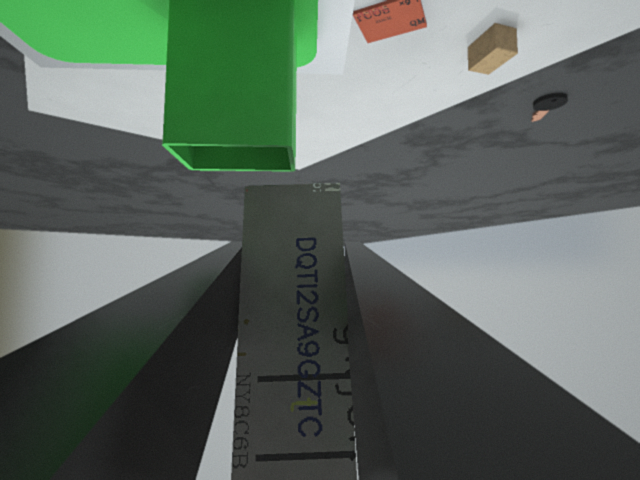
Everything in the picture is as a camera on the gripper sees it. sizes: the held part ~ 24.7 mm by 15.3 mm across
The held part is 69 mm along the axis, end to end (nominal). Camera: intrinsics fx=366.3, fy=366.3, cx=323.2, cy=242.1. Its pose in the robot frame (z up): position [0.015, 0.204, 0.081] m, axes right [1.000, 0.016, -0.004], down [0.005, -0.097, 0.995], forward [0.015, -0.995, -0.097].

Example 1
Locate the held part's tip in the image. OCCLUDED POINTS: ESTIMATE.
(294, 197)
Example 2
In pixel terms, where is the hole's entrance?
(235, 159)
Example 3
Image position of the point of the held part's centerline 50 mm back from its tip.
(296, 389)
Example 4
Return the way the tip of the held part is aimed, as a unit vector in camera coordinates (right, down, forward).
[-0.04, -0.93, 0.36]
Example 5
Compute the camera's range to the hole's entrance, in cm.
10.2 cm
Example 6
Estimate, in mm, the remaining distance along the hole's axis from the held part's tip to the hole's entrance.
9 mm
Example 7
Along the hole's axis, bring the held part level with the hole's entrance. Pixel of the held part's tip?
(295, 167)
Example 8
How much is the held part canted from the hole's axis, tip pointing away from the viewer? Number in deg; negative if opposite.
+16
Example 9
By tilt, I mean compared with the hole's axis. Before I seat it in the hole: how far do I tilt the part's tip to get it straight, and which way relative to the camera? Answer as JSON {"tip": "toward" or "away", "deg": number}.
{"tip": "toward", "deg": 16}
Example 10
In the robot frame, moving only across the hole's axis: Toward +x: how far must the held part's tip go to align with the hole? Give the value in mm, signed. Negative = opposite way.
-15
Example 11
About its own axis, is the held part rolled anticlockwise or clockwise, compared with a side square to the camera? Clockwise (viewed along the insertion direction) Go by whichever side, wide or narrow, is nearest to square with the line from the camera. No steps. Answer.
Anticlockwise
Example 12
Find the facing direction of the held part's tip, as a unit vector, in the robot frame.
[-0.03, -0.27, -0.96]
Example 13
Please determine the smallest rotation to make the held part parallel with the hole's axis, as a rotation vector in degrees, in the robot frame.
[15, -2, 0]
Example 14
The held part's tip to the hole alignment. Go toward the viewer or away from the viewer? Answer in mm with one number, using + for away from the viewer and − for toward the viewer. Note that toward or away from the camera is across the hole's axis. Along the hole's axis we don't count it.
-4
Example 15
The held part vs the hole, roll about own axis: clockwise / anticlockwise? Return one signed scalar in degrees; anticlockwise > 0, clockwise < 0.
+2
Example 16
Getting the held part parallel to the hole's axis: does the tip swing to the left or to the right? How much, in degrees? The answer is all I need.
0 degrees
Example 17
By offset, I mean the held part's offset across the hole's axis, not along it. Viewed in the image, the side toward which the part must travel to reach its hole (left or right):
Left
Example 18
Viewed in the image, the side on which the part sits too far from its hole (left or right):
Right
